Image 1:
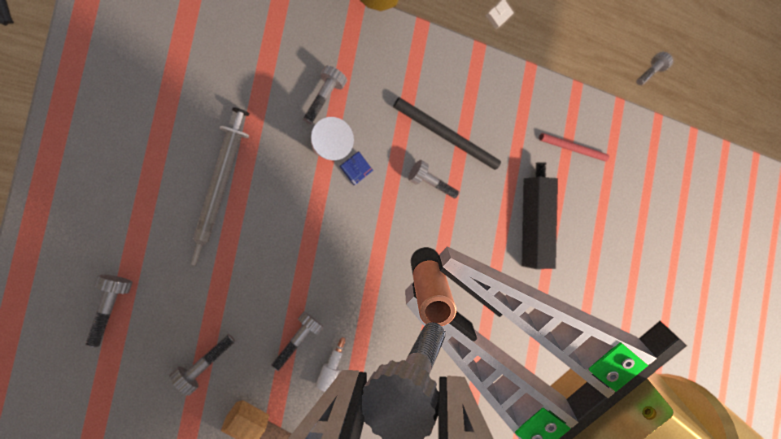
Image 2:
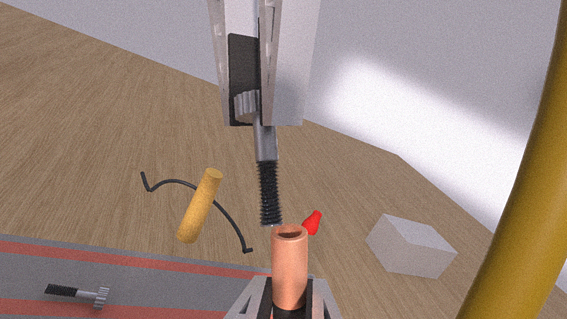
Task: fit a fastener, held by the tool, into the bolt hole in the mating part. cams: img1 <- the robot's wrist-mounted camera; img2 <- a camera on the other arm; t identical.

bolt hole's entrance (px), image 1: (437, 312)
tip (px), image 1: (433, 332)
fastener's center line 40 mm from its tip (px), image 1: (399, 404)
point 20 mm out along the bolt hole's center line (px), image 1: (447, 350)
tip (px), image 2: (271, 225)
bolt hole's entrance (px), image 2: (289, 231)
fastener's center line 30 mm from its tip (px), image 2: (265, 134)
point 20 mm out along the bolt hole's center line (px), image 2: (288, 174)
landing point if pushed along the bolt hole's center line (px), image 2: (271, 234)
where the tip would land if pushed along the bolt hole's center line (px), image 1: (432, 326)
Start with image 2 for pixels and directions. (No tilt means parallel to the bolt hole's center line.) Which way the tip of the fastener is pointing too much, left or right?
It points too much to the right.
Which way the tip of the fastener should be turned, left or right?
It should be turned to the left.
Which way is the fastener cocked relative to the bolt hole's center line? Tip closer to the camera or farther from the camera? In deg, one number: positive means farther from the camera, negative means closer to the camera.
-21
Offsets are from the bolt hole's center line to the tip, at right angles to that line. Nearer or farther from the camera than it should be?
nearer
